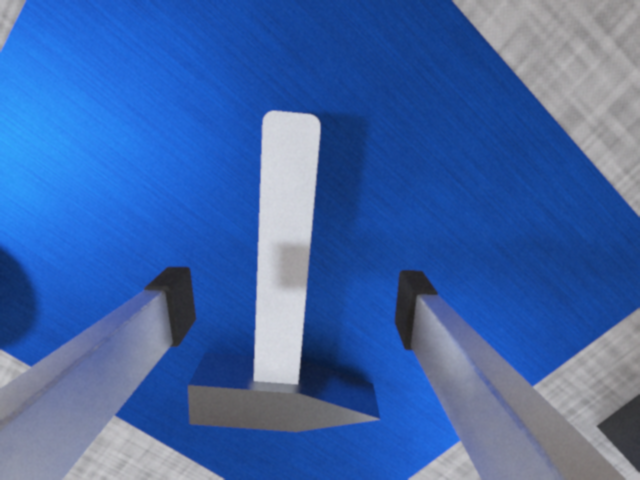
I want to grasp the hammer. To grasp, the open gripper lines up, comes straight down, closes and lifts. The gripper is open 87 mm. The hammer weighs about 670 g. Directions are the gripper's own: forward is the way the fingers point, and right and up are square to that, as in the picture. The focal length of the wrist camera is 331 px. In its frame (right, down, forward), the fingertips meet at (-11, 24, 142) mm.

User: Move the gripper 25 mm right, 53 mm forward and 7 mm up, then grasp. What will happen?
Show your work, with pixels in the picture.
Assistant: Open fingertips: (270, 240) and (422, 242)
Their height above the table: 5 mm
Way in: a finger hits the hammer at (263, 228).
Answer: A finger hits the hammer on the way in.
